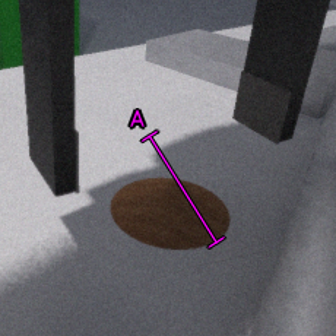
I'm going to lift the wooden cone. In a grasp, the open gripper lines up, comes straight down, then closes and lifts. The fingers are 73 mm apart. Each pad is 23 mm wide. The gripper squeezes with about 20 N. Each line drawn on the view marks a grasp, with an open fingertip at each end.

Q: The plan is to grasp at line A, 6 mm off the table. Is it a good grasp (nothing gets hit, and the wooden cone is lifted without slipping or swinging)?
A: No
